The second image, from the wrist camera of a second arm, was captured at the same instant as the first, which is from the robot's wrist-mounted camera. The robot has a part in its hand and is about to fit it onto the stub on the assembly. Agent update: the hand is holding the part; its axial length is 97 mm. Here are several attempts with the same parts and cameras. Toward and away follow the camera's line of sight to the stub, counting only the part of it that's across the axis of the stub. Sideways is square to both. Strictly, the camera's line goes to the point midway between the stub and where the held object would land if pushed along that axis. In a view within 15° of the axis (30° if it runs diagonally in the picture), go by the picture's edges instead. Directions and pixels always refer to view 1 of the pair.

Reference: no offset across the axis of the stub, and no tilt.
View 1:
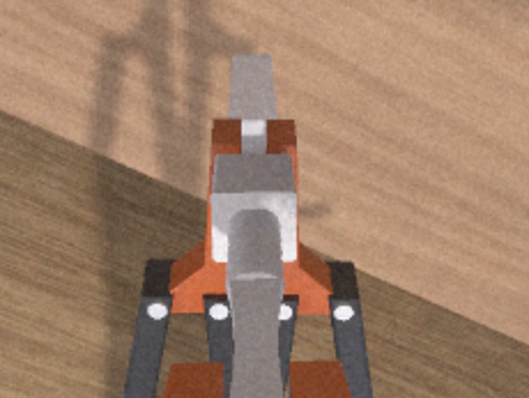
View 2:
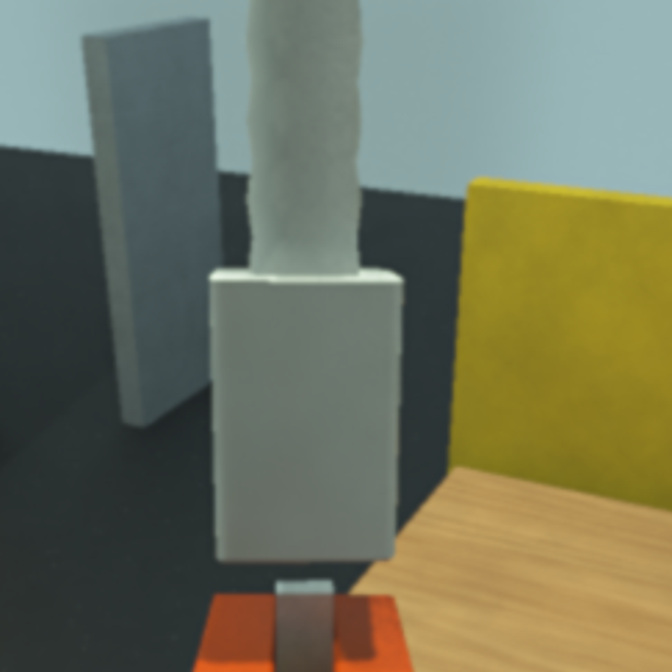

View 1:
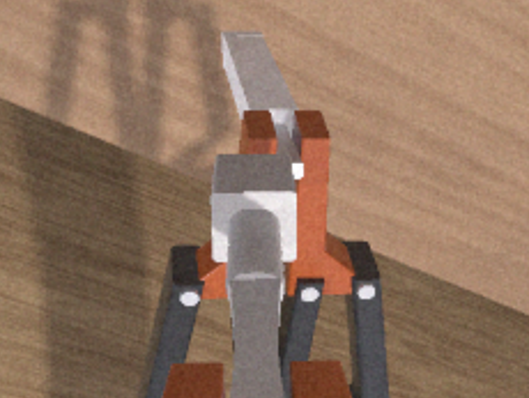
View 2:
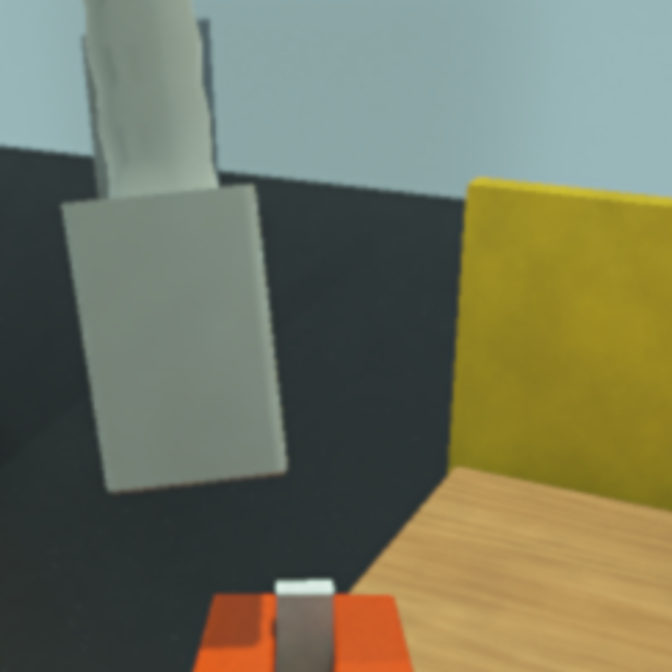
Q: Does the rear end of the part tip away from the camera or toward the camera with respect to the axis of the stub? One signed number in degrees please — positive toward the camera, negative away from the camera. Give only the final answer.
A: 6
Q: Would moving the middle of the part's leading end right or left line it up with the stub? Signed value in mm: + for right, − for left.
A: 9
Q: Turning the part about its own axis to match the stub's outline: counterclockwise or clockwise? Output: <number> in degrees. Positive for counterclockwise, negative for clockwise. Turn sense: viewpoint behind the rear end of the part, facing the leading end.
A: 0
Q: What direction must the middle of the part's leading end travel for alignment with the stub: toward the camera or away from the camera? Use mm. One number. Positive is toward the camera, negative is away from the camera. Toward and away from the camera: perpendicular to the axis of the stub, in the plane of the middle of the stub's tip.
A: -5
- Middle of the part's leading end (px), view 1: (253, 185)
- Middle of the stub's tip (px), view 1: (290, 171)
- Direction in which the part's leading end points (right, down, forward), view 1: [-0.05, -0.44, 0.90]

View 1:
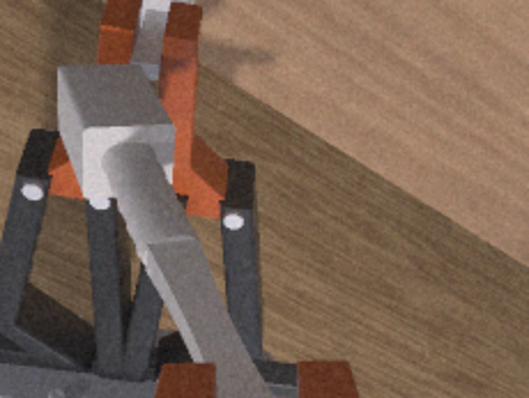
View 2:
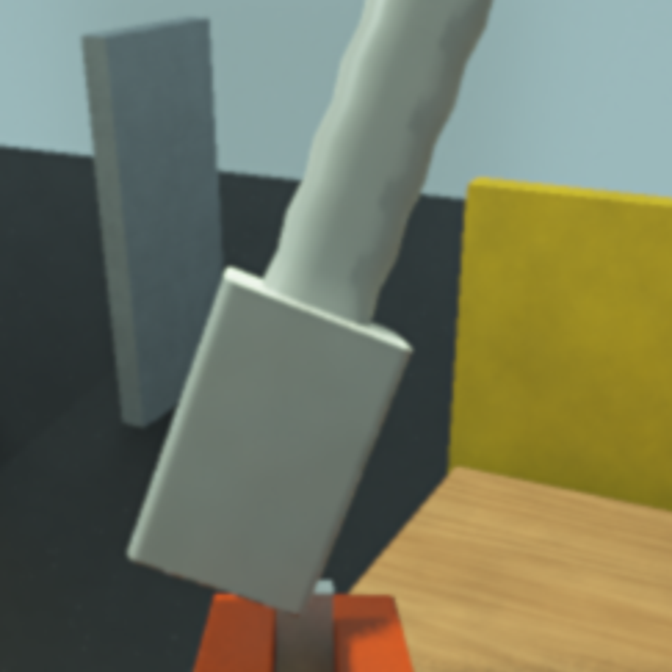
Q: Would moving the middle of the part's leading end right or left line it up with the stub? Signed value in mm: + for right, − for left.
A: 7
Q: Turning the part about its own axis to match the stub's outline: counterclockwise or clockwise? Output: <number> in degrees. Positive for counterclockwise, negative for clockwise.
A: -1
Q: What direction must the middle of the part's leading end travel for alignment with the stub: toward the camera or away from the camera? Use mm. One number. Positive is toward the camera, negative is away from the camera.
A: 7
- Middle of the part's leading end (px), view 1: (99, 98)
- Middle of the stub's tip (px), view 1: (144, 71)
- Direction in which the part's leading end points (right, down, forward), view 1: [-0.37, -0.61, 0.70]

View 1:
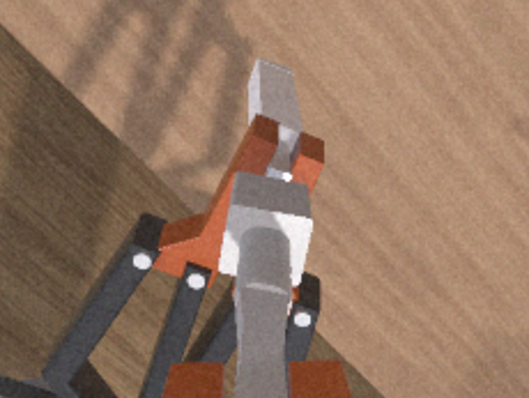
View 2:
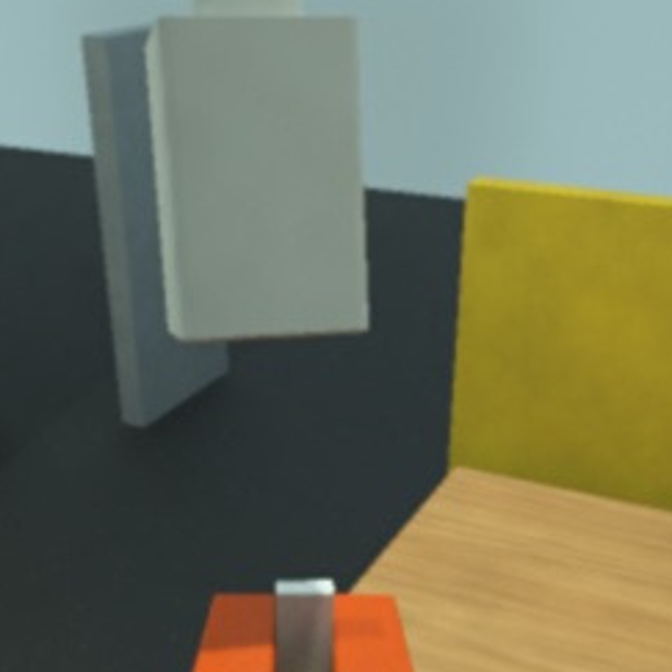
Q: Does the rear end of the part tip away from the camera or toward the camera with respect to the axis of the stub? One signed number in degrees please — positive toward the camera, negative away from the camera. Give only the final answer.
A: 4
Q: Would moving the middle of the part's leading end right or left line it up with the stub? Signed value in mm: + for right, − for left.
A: 3
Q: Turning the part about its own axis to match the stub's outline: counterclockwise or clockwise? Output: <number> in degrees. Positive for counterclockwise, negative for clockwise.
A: -10
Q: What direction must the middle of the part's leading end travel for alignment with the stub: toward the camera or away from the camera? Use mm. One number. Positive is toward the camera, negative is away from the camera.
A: -2
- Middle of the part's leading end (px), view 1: (266, 208)
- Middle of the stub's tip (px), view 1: (278, 177)
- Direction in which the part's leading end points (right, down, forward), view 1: [-0.02, -0.39, 0.92]
